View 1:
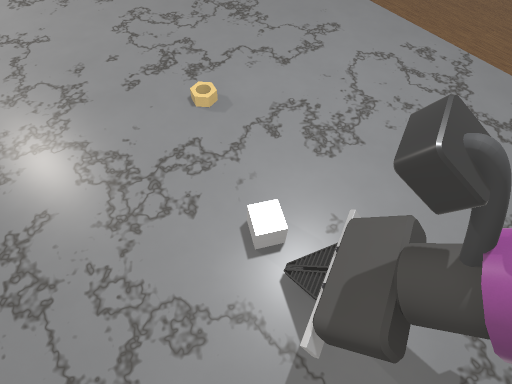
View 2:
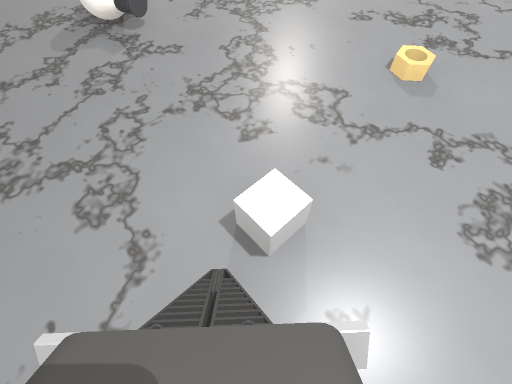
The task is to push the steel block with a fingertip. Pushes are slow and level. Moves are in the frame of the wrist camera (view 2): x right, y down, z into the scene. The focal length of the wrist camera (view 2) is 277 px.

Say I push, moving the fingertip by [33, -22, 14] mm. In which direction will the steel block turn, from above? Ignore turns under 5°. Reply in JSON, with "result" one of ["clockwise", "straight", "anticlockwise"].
{"result": "anticlockwise"}
